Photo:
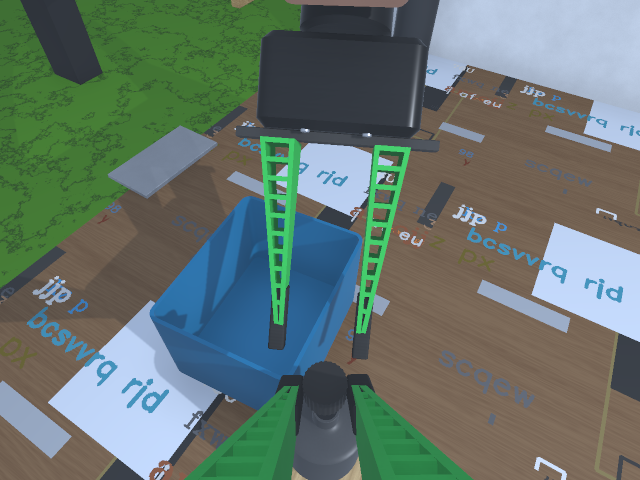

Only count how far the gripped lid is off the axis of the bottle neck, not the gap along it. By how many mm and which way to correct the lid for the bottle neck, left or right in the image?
1 mm right
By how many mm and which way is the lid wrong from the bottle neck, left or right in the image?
1 mm left
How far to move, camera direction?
2 mm away from the camera.
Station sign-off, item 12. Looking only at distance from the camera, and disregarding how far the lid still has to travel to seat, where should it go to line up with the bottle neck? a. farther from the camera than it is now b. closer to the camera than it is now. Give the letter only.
a
